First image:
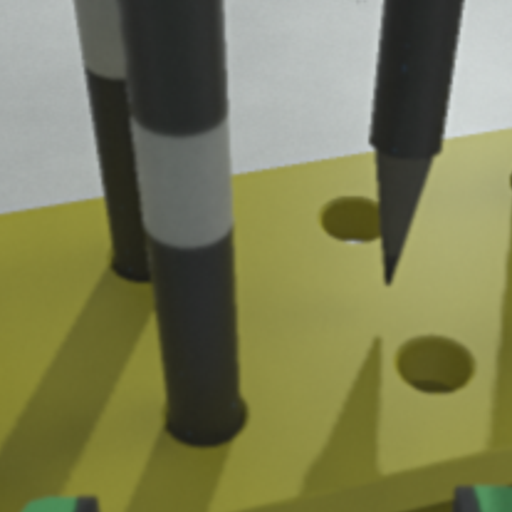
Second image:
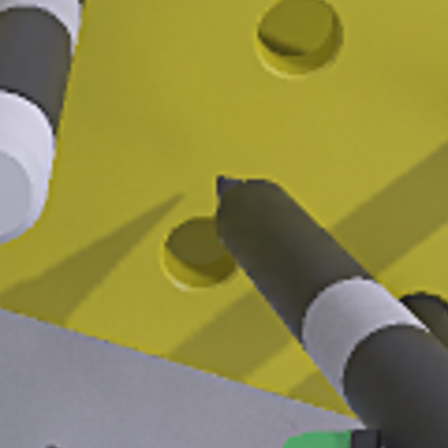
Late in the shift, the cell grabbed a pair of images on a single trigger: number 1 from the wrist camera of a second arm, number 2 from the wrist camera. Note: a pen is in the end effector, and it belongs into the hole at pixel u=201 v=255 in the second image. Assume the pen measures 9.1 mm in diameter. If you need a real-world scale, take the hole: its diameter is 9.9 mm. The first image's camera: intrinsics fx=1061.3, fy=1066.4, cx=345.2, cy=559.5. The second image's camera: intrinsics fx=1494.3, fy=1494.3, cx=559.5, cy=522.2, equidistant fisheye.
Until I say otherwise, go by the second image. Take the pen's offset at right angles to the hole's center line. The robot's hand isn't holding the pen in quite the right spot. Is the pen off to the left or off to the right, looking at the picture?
It's off to the right.
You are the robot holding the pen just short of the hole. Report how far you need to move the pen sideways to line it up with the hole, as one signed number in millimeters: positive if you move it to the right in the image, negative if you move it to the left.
-2.9 mm
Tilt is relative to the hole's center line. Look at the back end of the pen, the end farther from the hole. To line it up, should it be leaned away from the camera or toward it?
Away
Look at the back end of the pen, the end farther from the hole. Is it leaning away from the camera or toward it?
Toward it
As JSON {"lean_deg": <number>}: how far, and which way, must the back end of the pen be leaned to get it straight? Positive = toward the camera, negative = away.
{"lean_deg": -7.4}
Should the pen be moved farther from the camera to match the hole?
Yes
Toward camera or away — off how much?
11.9 mm toward the camera.
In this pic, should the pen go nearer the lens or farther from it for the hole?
Farther
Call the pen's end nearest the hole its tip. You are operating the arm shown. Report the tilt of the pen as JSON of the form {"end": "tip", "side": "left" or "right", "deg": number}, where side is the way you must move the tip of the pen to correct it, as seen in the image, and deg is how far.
{"end": "tip", "side": "right", "deg": 10.6}
